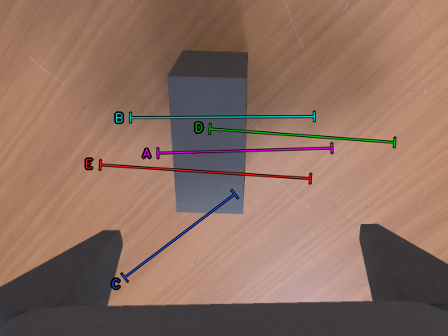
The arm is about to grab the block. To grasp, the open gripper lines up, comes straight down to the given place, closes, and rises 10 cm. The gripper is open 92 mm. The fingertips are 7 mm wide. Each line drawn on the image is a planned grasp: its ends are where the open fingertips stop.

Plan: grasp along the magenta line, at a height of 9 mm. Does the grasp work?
Yes.
